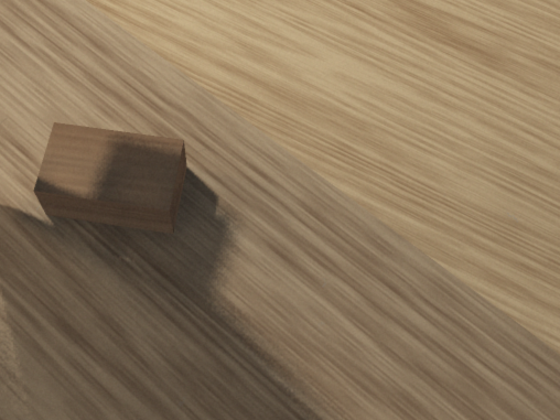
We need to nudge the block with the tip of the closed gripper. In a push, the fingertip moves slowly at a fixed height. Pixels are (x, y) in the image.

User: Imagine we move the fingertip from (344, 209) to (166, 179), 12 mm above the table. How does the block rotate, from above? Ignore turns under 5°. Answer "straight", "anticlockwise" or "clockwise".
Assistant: straight

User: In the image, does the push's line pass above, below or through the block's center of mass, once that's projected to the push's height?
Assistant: Through it

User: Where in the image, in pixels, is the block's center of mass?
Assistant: (113, 178)

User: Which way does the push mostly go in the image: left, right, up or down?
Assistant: left
